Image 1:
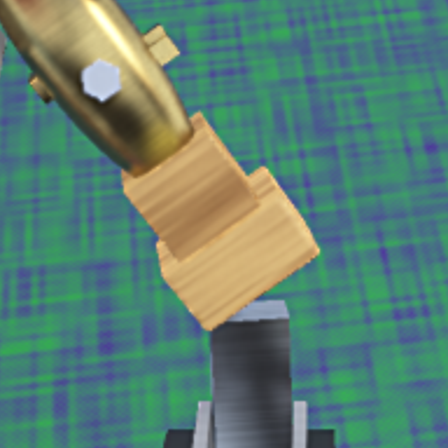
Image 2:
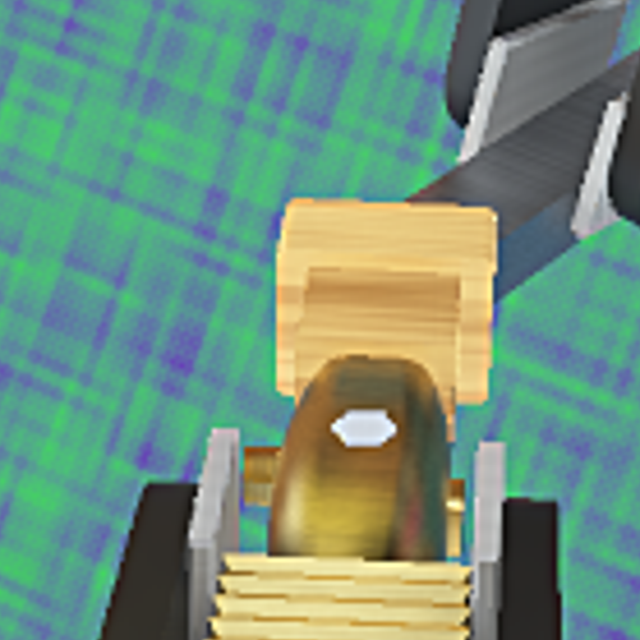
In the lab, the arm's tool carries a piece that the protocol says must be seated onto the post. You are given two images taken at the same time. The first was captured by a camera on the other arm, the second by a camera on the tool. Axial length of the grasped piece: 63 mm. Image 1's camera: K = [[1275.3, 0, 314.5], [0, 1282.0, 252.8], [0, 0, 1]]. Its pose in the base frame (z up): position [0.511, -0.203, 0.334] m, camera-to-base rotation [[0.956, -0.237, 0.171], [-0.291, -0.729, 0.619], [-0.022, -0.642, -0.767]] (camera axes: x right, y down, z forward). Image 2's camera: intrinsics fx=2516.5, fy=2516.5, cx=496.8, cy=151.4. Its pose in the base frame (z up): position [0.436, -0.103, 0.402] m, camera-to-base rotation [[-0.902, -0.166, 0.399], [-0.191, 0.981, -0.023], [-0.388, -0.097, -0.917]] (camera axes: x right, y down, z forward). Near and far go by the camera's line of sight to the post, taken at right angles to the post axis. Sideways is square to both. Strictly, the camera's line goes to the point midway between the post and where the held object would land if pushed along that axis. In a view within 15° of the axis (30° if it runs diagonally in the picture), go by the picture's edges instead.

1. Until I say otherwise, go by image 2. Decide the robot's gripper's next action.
Swing the piece's tail end 22 degrees toward the top of the picture and 25 degrees away from the viewer, pivoting on its leading end. Roll it 2 degrees clockwise, as seen from its tail end. Move the piece 1 mm toward the bottom of the picture. Then push it straight on.
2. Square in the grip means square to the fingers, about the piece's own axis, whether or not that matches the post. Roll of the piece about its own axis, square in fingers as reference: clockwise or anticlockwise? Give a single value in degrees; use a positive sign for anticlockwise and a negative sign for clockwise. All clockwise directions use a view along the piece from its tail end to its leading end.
0
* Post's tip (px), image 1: (247,311)
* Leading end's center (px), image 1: (256,274)
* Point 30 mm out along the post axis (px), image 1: (239,96)
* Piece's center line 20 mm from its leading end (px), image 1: (170,161)
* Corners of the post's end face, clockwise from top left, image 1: (207,304), (283,299), (289,317), (210,322)
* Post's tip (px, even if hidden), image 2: (437,259)
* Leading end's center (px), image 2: (389,272)
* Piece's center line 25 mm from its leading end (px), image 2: (371,424)
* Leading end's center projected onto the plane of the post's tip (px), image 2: (426,247)
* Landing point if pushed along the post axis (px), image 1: (258,312)
